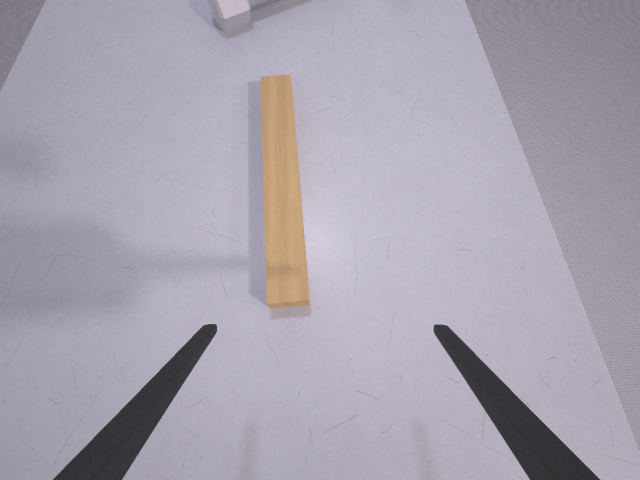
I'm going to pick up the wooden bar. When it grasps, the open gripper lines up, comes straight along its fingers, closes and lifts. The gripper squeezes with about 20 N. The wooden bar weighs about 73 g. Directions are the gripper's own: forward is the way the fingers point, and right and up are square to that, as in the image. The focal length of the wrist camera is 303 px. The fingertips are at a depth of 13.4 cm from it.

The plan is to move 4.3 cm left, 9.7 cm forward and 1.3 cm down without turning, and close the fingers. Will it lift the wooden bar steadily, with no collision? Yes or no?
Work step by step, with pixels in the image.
Open fingertips: (206, 280) and (331, 280)
Their height above the table: 0.6 cm
Way in: clear.
The fingers overlap it by 1.6 cm from their tips.
Width at the pads: 2.9 cm
Once gripped, the pads press on it head-on.
Weight: about 73 g
Center of mass: (281, 175)
The pads can hold that.
Answer: Yes

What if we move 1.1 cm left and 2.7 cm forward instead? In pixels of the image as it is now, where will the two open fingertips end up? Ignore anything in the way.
(213, 303) and (394, 303)

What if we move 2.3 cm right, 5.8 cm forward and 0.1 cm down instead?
(284, 284) and (437, 284)

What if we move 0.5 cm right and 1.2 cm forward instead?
(234, 316) and (434, 316)

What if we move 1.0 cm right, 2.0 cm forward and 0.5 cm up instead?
(249, 300) and (440, 300)

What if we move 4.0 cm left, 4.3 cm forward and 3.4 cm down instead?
(179, 344) and (337, 344)

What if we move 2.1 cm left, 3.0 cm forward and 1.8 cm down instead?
(200, 331) and (374, 331)

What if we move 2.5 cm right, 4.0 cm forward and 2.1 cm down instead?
(285, 328) and (449, 328)

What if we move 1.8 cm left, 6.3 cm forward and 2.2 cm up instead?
(220, 247) and (372, 246)
